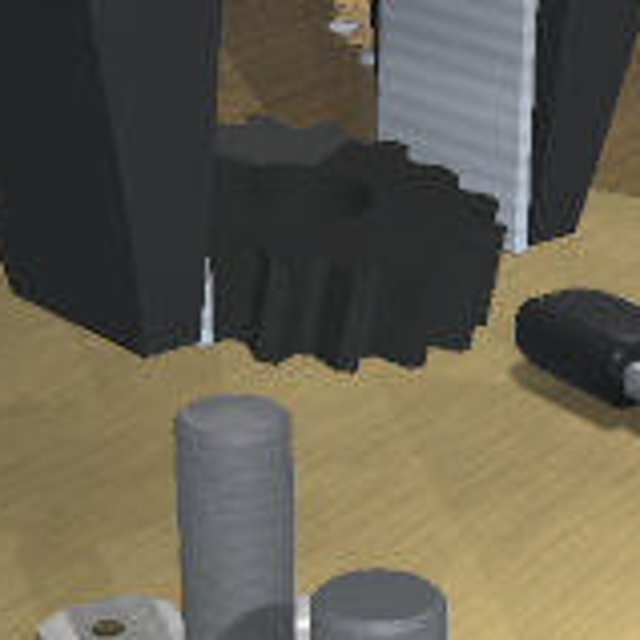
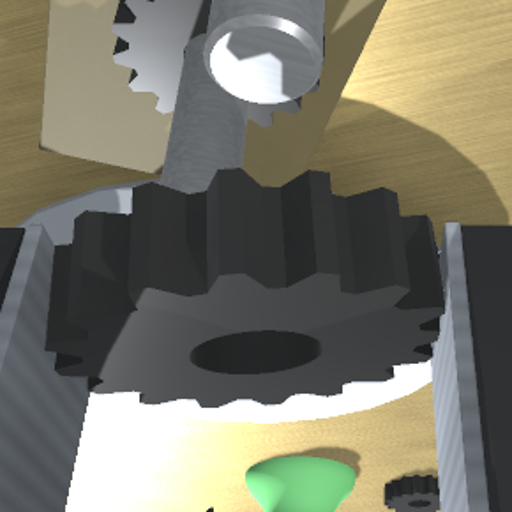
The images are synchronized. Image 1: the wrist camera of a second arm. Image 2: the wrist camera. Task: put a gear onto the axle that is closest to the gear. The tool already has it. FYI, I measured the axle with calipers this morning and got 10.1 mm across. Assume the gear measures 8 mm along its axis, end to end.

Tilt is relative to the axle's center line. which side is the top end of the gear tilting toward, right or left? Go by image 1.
right

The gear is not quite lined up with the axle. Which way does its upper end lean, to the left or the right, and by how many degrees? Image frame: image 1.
To the right, 9°

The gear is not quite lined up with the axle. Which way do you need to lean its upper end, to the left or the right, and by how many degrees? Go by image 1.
To the left, 9°

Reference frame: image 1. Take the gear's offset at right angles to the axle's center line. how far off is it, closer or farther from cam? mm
closer, 8.1 mm

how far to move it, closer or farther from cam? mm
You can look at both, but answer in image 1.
farther, 8.1 mm

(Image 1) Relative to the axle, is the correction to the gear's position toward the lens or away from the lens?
Away from the lens

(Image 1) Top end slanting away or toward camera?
toward

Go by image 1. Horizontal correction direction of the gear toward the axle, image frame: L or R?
L

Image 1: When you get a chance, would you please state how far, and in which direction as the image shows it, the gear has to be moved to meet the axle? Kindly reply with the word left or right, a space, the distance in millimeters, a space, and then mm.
left 5.2 mm
